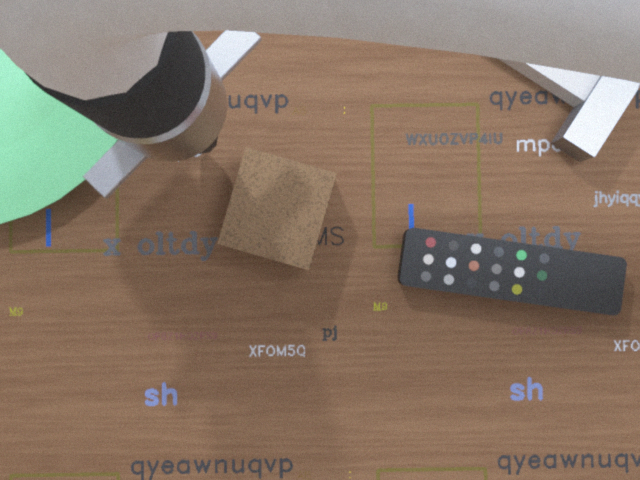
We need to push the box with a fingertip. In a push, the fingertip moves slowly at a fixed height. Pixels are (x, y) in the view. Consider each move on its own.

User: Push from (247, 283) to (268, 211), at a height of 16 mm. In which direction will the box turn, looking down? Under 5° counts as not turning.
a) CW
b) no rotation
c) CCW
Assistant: a

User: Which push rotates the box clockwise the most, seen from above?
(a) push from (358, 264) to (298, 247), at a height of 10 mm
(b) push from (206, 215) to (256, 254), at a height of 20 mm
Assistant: (a)

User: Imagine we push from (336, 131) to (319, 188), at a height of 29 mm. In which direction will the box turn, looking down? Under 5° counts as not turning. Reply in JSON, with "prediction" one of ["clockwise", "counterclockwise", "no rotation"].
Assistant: {"prediction": "clockwise"}

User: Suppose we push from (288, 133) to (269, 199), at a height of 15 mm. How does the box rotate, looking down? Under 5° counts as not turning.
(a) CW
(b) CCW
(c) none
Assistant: b

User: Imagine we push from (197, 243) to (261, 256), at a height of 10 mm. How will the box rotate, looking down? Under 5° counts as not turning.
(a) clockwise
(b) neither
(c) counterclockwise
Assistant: c

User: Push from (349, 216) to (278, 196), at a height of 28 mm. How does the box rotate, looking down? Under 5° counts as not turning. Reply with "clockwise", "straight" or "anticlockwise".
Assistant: anticlockwise
